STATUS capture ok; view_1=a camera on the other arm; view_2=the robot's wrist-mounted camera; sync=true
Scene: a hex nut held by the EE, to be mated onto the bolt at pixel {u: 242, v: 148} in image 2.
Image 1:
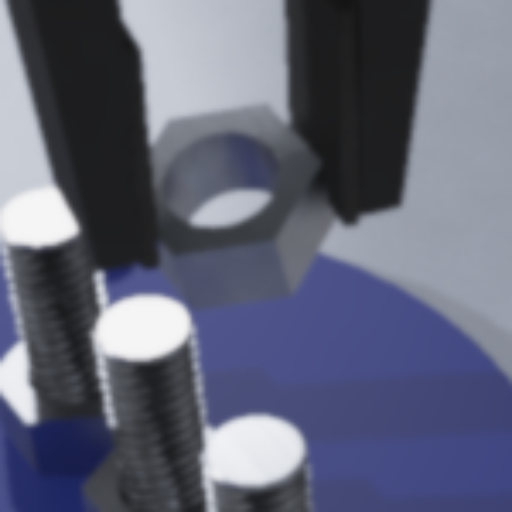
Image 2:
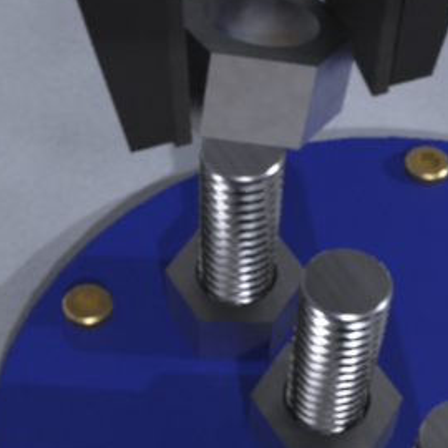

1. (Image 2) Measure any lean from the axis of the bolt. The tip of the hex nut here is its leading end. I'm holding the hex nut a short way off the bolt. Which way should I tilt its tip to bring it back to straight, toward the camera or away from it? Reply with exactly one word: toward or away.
away
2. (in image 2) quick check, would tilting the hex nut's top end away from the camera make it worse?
yes
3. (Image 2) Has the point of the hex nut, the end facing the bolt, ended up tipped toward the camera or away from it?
Toward the camera
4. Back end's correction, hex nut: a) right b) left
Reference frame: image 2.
b
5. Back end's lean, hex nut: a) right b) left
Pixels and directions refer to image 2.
a
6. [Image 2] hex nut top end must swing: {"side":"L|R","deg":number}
{"side":"L","deg":6}
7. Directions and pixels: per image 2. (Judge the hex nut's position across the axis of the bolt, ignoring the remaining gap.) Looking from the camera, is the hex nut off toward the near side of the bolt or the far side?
Near side
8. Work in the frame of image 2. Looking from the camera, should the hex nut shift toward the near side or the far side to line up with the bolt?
Far side
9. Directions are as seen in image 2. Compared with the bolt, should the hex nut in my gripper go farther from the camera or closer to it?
It should go farther from the camera.
